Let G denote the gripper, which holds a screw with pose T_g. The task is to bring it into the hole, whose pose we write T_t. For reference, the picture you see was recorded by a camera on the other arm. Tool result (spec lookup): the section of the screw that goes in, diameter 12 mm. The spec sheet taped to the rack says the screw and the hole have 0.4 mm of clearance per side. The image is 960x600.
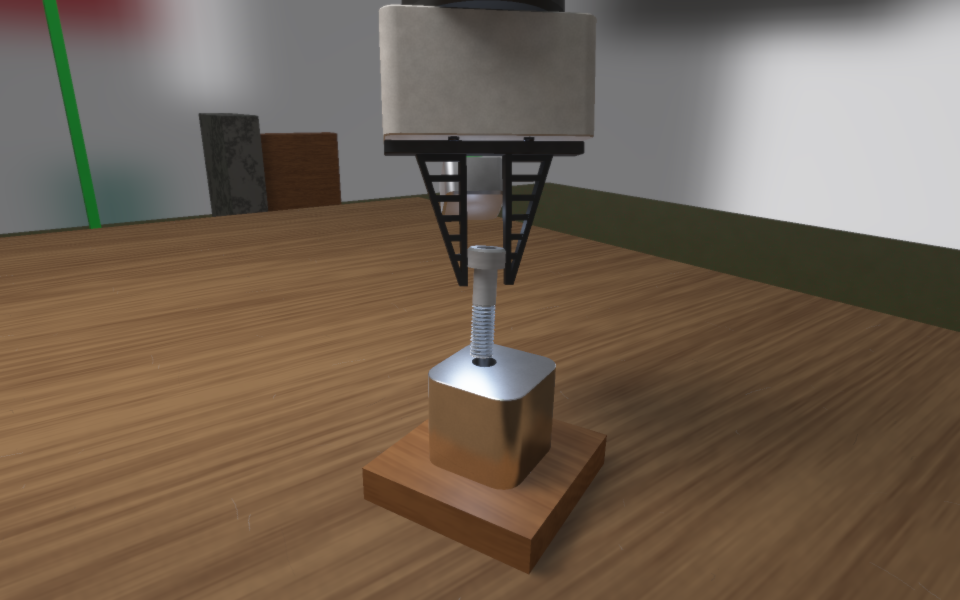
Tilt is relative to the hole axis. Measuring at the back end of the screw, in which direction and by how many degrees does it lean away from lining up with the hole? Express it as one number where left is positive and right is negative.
-1.6°
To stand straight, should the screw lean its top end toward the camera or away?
toward
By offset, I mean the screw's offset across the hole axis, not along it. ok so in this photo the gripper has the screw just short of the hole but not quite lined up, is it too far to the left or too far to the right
too far to the left
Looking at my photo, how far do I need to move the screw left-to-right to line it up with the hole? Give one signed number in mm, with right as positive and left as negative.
+1.4 mm
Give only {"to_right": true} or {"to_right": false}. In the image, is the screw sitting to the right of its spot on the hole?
{"to_right": false}
